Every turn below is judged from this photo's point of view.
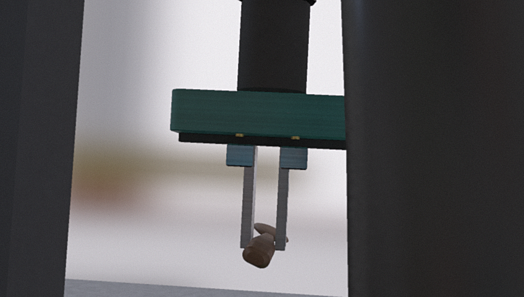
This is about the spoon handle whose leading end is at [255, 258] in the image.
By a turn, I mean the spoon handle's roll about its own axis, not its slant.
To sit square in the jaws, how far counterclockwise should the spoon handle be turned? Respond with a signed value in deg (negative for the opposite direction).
22.6
